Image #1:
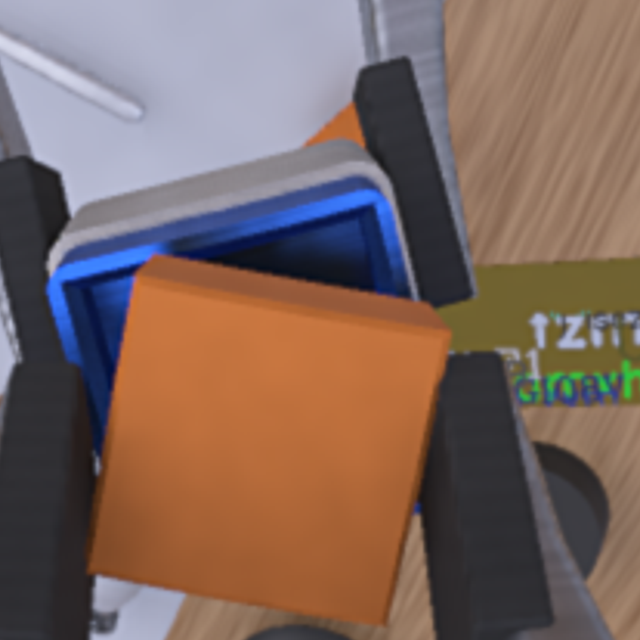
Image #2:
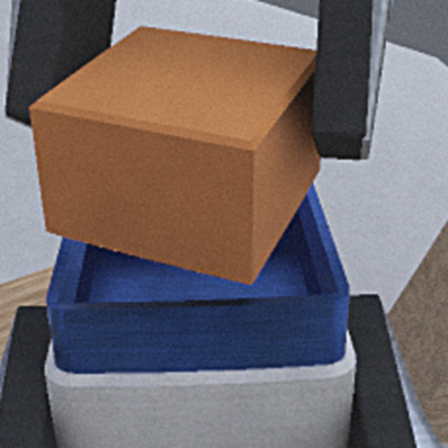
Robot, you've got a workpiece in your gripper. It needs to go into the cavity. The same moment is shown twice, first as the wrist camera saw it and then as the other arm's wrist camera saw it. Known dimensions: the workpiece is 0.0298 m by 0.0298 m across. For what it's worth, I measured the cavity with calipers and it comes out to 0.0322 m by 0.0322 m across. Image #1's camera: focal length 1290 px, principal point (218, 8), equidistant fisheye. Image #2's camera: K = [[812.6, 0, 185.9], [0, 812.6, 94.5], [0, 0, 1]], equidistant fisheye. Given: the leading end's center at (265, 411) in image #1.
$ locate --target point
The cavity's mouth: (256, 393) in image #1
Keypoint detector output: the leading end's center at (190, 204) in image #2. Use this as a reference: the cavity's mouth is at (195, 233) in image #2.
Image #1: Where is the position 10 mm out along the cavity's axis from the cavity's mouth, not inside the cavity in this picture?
(259, 424)
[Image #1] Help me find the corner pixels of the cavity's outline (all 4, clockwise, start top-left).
(78, 292), (363, 221), (427, 484), (155, 551)
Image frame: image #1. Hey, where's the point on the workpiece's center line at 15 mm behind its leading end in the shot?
(264, 446)
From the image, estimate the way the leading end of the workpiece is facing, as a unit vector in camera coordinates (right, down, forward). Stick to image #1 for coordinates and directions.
[0.04, 0.08, 1.00]
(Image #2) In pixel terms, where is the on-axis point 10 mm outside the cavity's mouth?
(193, 170)
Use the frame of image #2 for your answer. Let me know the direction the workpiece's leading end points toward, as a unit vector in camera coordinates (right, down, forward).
[0.03, 0.90, 0.43]
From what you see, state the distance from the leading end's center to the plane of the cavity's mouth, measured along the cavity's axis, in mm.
4
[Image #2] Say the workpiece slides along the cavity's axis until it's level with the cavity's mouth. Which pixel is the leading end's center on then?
(191, 230)
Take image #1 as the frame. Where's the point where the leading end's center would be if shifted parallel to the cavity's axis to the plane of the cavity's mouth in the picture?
(263, 399)
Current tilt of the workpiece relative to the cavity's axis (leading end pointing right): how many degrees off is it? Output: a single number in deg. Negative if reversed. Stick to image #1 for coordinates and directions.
1
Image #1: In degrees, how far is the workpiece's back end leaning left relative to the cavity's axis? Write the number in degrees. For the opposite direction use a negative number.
1
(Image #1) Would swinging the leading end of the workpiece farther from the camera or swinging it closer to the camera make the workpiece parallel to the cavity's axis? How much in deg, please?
7° closer
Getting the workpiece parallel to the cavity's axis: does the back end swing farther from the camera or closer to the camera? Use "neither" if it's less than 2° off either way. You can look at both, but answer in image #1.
farther
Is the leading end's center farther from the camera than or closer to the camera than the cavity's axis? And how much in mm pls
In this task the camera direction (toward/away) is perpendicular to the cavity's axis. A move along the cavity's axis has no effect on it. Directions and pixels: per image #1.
1 mm farther
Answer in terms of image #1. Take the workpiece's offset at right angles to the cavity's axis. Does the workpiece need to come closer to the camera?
Yes.
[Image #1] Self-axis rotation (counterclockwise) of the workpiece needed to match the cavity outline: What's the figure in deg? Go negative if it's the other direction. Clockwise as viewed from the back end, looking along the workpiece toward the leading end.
25
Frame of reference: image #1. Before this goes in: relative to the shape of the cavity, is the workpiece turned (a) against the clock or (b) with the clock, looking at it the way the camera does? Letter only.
b
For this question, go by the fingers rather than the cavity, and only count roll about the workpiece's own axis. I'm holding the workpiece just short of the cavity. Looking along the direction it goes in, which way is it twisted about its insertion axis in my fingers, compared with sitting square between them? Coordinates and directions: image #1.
Clockwise
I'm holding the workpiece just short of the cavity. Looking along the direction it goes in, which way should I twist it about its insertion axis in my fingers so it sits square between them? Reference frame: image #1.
Counterclockwise
